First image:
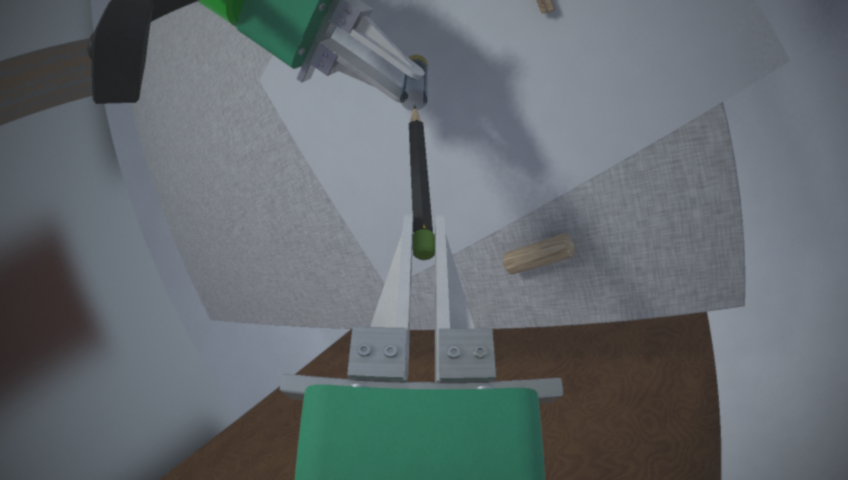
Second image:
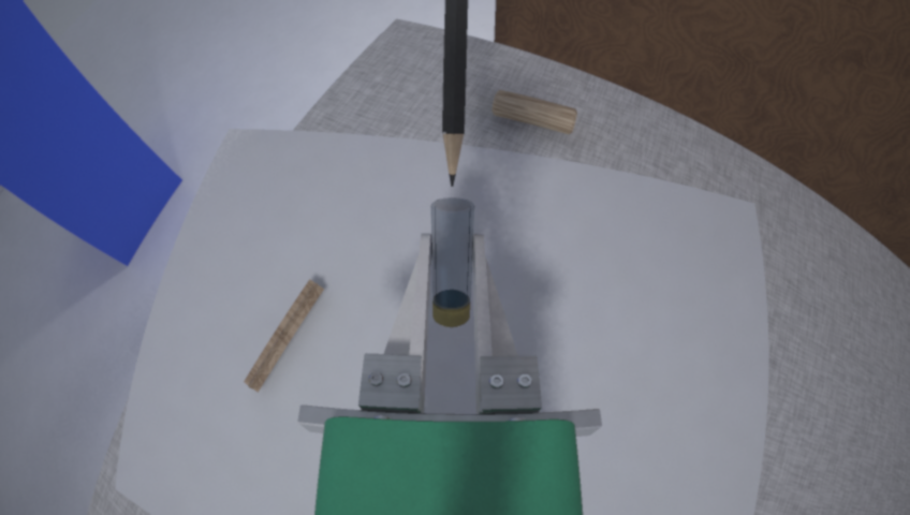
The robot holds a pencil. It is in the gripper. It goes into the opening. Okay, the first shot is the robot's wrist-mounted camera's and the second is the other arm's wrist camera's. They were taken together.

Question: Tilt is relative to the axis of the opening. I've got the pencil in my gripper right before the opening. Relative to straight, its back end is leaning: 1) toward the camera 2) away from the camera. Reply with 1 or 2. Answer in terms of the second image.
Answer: 2
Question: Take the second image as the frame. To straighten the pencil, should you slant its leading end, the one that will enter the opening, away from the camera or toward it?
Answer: away
